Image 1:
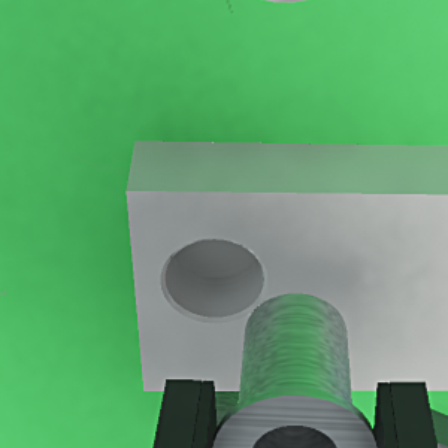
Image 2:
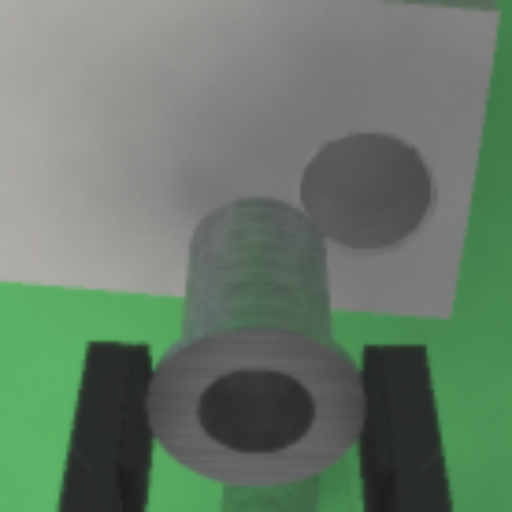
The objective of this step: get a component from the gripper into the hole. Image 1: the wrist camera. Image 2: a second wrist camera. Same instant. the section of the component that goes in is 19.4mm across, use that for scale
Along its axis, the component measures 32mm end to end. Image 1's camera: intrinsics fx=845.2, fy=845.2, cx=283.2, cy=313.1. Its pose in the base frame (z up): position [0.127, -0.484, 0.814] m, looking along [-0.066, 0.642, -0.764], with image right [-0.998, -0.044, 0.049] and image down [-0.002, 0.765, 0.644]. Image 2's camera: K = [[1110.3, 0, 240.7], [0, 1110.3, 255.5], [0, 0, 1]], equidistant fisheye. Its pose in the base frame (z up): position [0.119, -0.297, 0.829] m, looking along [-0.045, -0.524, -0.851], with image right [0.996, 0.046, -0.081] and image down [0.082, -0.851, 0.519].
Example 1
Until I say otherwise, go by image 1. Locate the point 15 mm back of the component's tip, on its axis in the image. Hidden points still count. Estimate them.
(295, 387)
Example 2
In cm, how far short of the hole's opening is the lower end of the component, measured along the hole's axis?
1.79 cm
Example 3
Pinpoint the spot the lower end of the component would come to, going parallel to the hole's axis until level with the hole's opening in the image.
(290, 277)
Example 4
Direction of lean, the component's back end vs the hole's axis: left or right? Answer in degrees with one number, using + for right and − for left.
-4
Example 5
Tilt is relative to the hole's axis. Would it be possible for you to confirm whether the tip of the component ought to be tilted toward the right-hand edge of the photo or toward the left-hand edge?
It ought to be tilted toward the left-hand edge.
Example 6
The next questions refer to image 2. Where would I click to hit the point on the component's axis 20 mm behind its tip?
(256, 347)
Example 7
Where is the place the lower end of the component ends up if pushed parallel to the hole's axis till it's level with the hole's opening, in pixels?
(265, 195)
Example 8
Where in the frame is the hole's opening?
(366, 195)
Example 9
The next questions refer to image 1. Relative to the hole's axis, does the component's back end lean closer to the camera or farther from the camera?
closer
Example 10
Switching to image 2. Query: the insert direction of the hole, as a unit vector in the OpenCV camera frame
[0.08, -0.52, 0.85]
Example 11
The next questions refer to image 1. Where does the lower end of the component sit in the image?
(295, 335)
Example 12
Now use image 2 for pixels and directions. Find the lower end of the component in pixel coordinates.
(257, 255)
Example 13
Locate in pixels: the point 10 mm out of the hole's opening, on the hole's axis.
(367, 227)
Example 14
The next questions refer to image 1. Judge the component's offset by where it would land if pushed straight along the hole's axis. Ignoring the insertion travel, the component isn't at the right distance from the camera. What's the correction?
Move it farther from the camera.
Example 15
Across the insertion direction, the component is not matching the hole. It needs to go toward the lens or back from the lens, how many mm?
Back from the lens, 0.6 mm.
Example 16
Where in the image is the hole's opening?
(214, 282)
